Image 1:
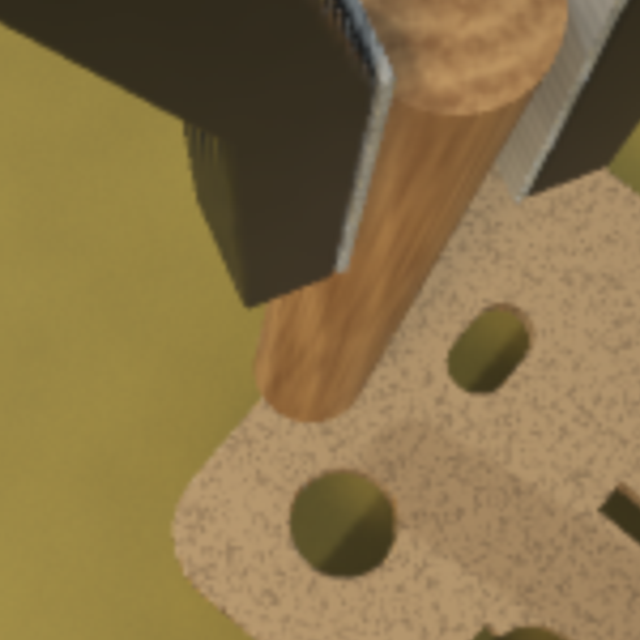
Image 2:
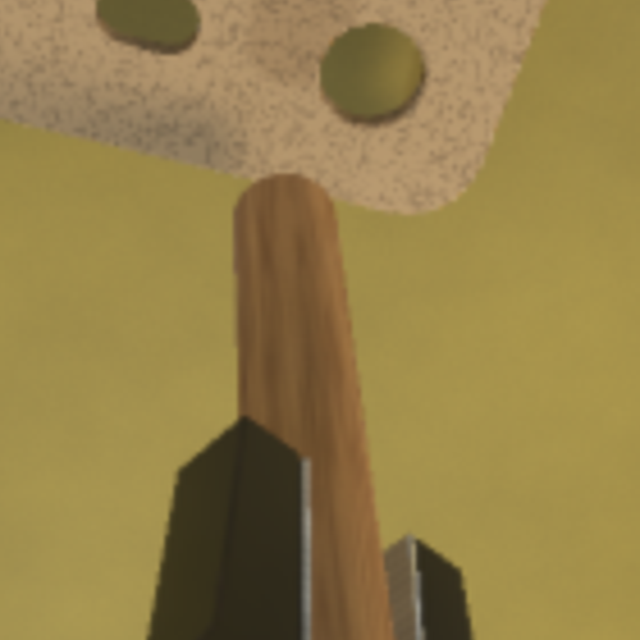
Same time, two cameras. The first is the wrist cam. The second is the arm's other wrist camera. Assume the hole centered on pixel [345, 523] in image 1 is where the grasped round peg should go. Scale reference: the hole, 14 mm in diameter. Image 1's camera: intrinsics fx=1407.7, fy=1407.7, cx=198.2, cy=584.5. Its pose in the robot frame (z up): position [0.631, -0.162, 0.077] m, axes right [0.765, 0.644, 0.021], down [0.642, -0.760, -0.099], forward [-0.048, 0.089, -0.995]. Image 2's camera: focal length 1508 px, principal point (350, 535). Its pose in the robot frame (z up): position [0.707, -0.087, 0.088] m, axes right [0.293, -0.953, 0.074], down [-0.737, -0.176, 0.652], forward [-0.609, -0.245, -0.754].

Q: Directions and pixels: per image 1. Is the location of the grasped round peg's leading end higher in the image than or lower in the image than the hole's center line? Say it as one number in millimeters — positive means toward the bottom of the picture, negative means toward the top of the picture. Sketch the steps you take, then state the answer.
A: Tip at (310, 367), hole at (345, 523)
Gap along the axis ≈ 16.1 mm
Pushed straight in, it lands at (298, 398)
Its miss has a component of 124.1 px toward the top of the picture
Scale that way ≈ 7.68 px/mm
Offset = 124.1 / 7.68 = 16.2 mm
So: -16.2

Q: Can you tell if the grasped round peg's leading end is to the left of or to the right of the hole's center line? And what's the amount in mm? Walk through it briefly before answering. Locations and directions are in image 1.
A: Tip at (310, 367), hole at (345, 523)
Gap along the axis ≈ 16.1 mm
Pushed straight in, it lands at (298, 398)
Its miss has a component of 45.9 px to the left
Scale that way ≈ 7.77 px/mm
Offset = 45.9 / 7.77 = 5.9 mm
So: left, 5.9 mm

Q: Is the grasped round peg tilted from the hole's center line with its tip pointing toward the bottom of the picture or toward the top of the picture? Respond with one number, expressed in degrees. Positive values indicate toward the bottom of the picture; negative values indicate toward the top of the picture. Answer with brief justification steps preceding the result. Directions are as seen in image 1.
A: Tip at (310, 367)
50 mm back along its center line: (371, 213)
If it were straight, that would be at (371, 213)
The difference has a component of 0.0 px toward the top of the picture
At about 11.79 px/mm, that's 0.0 / 11.79 = 0.0 mm
Its back end leans asin(0.0 / 50) = 0° that way
So: 0
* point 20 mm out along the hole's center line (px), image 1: (366, 498)
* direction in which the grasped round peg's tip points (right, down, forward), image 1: [-0.02, 0.10, 0.99]
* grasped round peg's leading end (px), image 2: (284, 220)
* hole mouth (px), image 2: (372, 76)
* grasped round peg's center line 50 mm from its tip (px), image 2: (304, 460)
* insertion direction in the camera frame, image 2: [-0.07, -0.65, 0.75]
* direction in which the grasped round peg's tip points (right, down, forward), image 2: [-0.07, -0.65, 0.75]
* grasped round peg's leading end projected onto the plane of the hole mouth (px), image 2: (279, 162)

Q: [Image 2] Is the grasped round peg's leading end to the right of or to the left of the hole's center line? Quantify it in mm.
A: left, 13.9 mm
